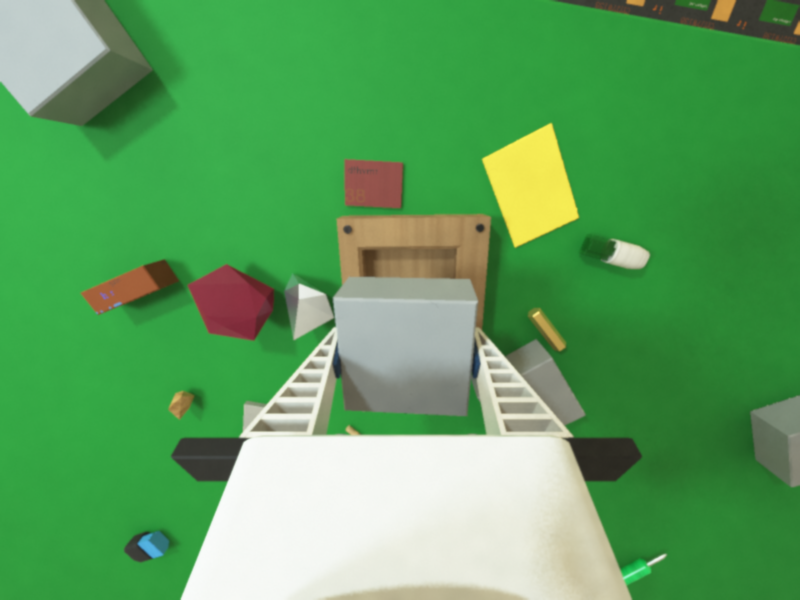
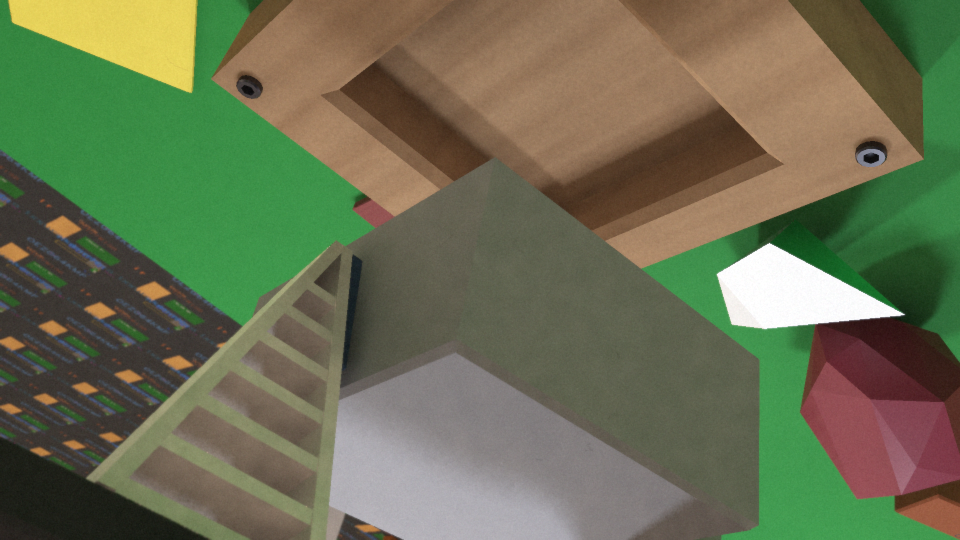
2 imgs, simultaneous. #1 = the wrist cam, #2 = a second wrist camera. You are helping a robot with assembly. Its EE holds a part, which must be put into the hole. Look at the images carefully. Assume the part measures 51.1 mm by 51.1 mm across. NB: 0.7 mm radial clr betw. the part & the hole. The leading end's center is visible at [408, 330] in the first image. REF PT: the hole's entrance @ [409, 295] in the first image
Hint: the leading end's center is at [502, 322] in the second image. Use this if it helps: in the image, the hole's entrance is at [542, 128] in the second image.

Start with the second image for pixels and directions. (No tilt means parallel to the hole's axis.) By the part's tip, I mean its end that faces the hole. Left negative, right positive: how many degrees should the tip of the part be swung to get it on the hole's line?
5°
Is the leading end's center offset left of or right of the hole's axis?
right
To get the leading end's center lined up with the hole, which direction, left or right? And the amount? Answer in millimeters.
2.5 mm left
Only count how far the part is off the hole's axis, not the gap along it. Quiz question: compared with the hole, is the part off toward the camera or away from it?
Toward it
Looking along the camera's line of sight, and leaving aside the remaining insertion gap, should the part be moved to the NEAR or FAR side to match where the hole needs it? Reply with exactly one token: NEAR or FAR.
FAR
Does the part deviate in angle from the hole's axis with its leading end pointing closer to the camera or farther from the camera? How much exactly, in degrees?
0°
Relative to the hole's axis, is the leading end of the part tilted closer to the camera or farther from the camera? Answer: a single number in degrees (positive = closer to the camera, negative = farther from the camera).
0
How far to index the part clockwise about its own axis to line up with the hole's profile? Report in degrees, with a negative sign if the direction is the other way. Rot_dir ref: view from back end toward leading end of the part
-1
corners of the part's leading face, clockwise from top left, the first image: [351, 278], [467, 280], [459, 377], [358, 373]
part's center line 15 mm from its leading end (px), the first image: [406, 347]
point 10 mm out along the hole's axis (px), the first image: [410, 301]
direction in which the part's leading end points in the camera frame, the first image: [0.07, -0.39, 0.92]
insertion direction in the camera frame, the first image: [0.00, -0.35, 0.94]
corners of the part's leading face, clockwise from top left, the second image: [268, 293], [496, 158], [750, 353], [505, 429]
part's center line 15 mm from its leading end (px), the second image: [485, 416]
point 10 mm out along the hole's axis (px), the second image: [529, 171]
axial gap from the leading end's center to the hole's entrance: 40.6 mm
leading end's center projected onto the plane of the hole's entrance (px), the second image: [558, 124]
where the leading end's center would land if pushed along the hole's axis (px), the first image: [408, 300]
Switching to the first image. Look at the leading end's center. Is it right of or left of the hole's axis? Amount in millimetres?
0.9 mm left
